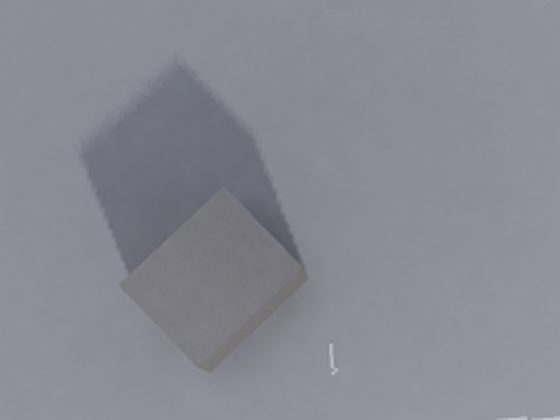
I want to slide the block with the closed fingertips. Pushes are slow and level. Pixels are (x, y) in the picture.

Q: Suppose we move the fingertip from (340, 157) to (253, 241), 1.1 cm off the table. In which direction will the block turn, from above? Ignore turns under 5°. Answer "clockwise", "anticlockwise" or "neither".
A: neither
